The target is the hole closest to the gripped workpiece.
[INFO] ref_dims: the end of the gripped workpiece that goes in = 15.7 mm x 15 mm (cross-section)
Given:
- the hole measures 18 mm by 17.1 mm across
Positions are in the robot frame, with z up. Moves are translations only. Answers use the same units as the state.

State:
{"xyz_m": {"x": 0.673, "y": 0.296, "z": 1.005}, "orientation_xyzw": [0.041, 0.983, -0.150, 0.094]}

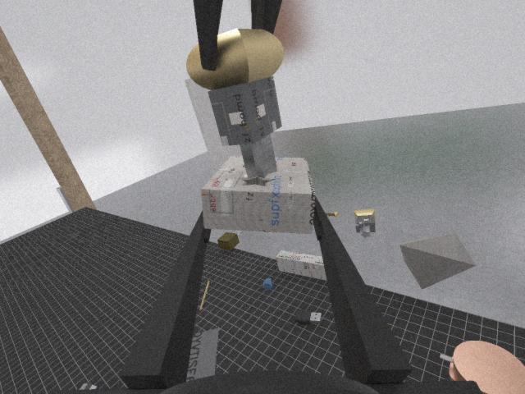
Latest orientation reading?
[0.041, 0.983, -0.150, 0.094]
